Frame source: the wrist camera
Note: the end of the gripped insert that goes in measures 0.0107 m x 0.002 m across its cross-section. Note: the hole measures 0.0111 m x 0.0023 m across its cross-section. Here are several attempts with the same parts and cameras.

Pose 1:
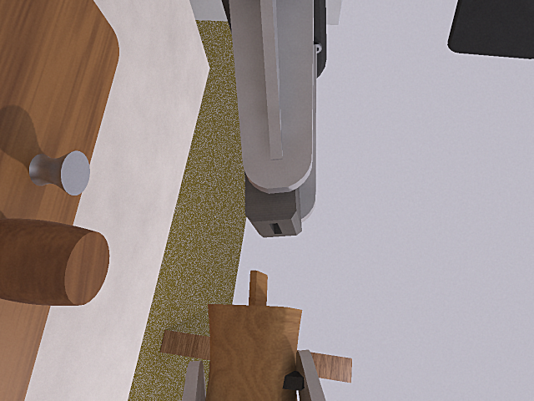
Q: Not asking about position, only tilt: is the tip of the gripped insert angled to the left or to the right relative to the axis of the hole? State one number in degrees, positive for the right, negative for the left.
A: 4
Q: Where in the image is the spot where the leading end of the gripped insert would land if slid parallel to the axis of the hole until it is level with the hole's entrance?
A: (258, 238)
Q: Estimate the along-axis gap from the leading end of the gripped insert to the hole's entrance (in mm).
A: 10.4 mm

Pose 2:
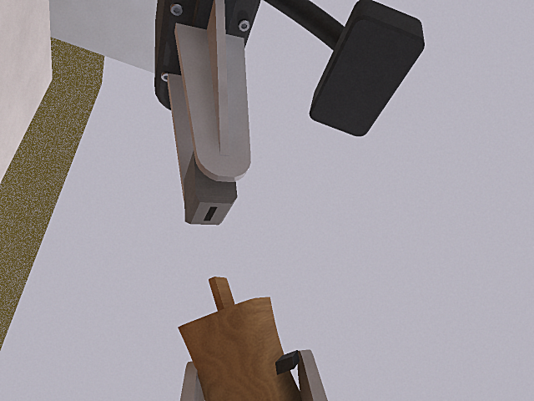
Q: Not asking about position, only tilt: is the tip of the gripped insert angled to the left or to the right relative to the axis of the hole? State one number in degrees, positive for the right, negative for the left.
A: -13
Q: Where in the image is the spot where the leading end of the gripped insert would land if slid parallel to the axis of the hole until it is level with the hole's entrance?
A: (213, 208)
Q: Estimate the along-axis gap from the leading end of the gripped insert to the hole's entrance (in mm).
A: 22.7 mm

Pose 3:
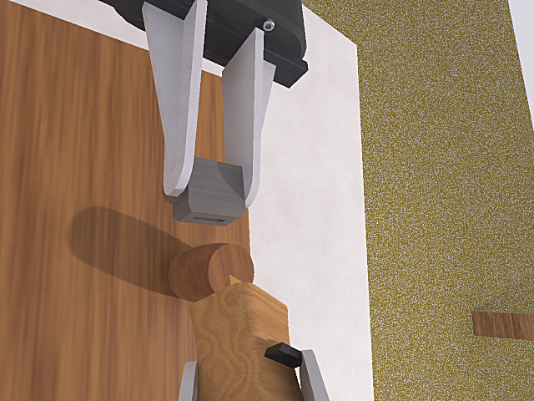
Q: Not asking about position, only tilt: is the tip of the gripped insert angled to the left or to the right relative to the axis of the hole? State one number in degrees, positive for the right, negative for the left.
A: -2
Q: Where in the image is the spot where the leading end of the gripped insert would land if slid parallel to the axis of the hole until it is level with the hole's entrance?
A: (232, 222)
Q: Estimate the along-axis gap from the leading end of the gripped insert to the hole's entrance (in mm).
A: 20.0 mm

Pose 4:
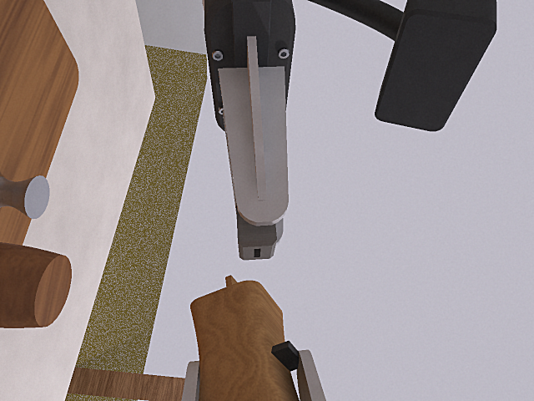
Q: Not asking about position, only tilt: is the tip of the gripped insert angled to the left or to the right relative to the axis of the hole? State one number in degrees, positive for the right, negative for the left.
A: -6
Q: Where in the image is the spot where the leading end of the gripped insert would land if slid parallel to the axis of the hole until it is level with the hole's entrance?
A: (233, 247)
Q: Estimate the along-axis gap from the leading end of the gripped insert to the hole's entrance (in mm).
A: 11.9 mm
